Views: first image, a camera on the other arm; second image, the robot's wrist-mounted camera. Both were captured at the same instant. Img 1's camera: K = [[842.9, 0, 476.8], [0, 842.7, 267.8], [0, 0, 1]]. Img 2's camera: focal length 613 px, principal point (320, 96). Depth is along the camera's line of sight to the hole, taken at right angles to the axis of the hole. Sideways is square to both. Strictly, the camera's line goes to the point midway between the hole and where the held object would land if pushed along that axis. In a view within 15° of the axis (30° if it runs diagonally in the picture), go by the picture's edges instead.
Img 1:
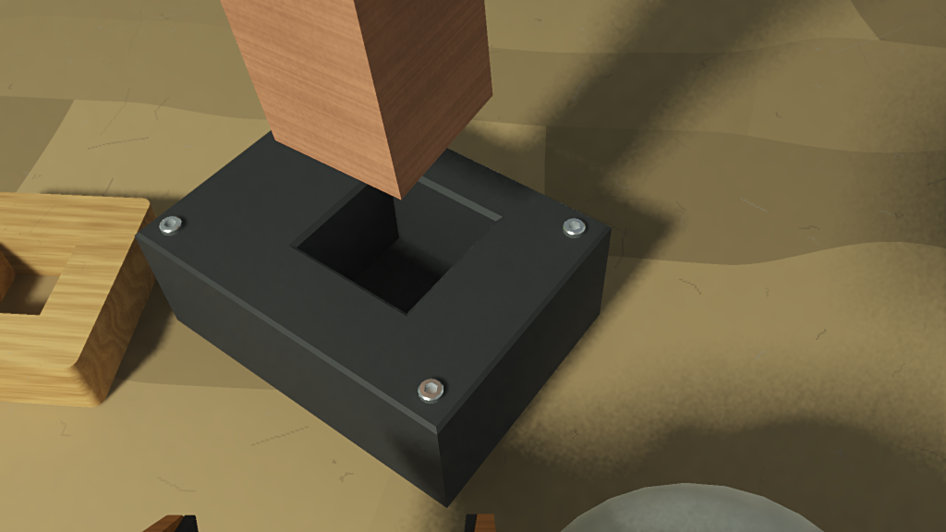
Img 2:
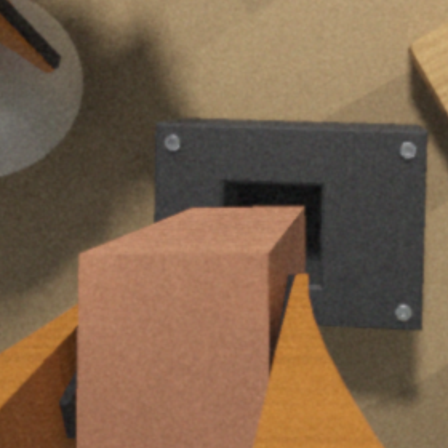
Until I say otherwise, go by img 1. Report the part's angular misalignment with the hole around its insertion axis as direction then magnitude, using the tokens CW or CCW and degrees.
CCW 2.7
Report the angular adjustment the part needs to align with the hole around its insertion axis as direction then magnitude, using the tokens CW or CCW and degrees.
CW 2.7
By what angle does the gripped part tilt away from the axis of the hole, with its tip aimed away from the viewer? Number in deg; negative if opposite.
3.7
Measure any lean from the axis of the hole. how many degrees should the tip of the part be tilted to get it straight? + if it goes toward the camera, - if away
+3.7°
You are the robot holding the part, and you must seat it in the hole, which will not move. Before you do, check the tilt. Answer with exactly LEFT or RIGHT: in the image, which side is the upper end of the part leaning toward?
LEFT
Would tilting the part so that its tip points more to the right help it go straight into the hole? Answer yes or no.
no
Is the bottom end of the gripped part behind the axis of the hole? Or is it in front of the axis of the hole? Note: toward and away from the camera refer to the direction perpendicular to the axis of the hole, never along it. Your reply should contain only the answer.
In front
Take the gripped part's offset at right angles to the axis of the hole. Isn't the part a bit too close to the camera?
Yes
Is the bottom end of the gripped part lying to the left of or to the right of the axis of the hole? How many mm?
1.0 mm right
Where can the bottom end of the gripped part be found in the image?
(384, 117)
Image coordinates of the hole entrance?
(396, 231)
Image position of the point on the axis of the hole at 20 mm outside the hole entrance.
(385, 156)
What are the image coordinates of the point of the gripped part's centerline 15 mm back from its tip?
(368, 48)
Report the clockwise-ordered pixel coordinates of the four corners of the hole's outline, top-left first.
(295, 244), (387, 162), (495, 217), (406, 310)
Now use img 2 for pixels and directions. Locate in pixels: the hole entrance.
(271, 234)
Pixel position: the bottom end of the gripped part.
(248, 265)
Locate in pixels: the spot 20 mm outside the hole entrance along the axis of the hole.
(260, 253)
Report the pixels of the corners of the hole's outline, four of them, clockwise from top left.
(222, 182), (322, 186), (319, 286), (220, 281)
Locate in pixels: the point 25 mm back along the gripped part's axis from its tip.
(226, 290)
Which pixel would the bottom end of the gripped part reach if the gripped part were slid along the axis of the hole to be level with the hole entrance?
(266, 234)
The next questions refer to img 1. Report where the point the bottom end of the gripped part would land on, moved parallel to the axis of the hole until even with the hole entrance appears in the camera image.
(401, 233)
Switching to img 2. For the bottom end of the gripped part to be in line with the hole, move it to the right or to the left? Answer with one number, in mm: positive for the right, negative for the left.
1.0
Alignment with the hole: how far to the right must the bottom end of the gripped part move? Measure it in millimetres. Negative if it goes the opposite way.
1.0
